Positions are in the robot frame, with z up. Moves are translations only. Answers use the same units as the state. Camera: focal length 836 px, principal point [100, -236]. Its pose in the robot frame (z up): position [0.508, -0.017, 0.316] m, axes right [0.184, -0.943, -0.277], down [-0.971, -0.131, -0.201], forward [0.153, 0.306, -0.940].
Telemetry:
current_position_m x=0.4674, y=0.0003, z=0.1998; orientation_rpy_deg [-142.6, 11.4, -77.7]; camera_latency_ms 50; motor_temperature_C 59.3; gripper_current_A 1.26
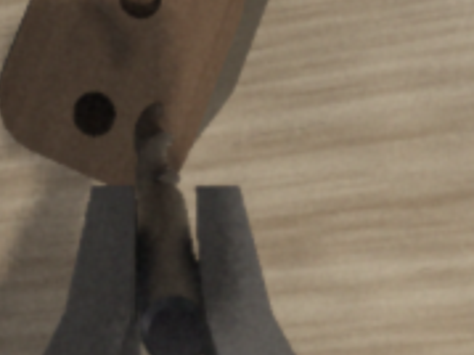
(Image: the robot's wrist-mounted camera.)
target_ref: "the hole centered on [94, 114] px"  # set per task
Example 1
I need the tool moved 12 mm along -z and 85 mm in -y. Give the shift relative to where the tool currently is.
x=0.0000, y=-0.0850, z=-0.0120
